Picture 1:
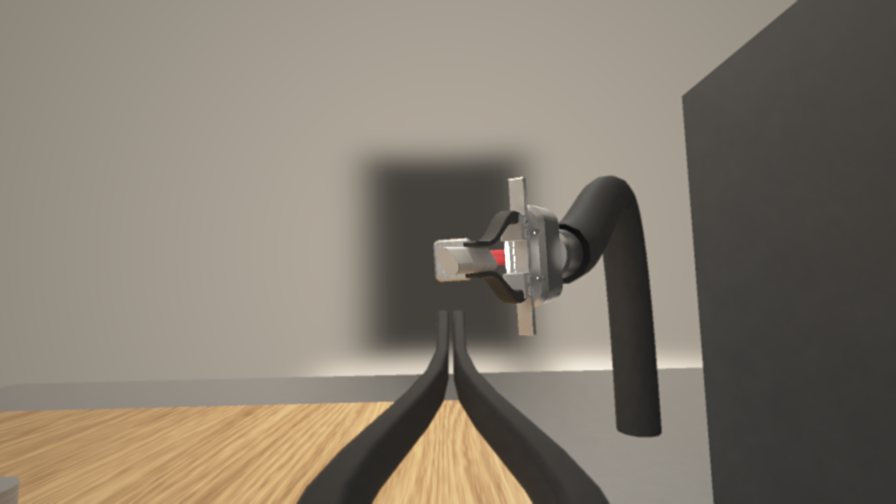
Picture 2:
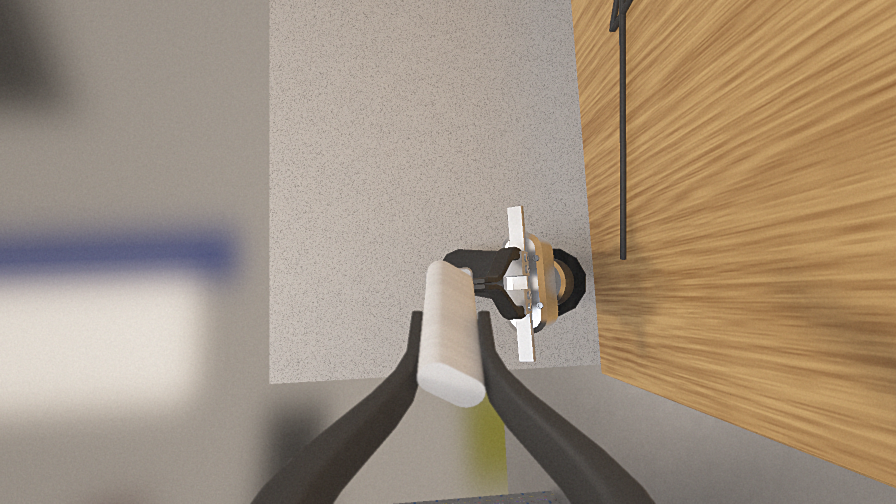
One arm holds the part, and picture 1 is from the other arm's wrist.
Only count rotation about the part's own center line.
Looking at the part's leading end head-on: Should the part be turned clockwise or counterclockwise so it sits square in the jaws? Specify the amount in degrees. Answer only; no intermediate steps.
clockwise, 31.9 degrees
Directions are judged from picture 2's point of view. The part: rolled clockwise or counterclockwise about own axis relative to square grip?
clockwise
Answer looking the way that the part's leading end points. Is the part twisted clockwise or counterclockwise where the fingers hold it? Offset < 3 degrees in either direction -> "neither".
clockwise
